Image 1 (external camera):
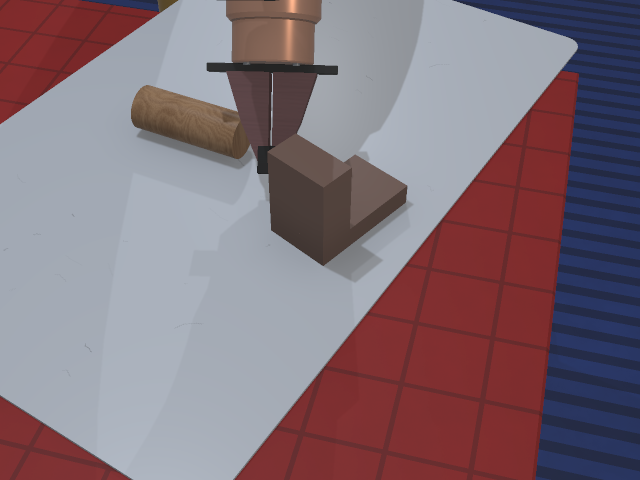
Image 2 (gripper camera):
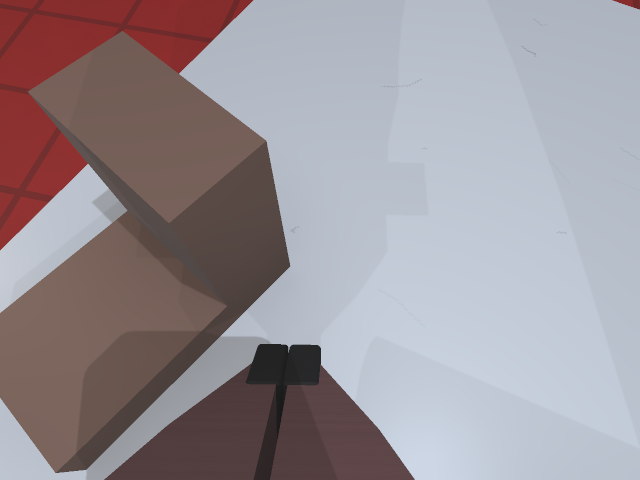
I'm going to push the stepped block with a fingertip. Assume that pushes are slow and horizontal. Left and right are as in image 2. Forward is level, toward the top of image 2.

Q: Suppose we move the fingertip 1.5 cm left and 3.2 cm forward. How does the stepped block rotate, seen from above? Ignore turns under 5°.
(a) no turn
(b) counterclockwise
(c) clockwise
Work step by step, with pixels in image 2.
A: The push goes from [289, 376] to [244, 268].
In image 2, it goes mostly up.
The center of mass is at [159, 247]. Projected to the push's height, it's at [168, 258].
The push's line passes right of the center of mass.
Pushing up, right of the center of mass, turns it counterclockwise.
Answer: b

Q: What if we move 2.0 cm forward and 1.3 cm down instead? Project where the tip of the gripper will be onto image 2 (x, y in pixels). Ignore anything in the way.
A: [294, 317]

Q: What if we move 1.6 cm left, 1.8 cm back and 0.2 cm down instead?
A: [226, 448]

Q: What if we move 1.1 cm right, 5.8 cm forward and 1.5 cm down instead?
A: [326, 219]
